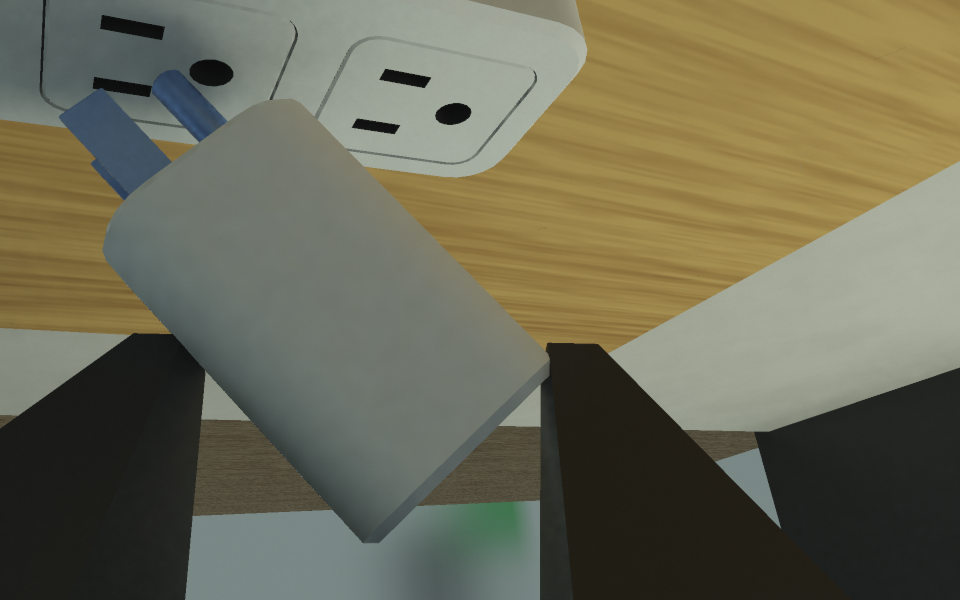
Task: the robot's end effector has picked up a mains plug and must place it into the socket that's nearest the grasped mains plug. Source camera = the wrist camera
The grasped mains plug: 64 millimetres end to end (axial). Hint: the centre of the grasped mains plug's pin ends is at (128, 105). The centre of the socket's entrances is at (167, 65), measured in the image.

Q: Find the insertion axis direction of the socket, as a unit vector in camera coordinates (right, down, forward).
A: [-0.15, -0.92, 0.37]
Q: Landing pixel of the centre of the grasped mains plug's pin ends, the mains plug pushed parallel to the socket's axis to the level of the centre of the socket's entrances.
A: (128, 63)
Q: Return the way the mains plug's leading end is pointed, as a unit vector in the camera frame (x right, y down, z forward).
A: [-0.70, -0.71, 0.12]
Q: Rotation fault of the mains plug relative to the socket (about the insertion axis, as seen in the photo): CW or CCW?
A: CCW
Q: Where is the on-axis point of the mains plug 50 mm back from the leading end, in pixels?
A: (384, 376)
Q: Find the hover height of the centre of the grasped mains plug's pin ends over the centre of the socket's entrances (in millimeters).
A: 7 mm
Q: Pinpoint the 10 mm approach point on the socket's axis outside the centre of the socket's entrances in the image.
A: (168, 126)
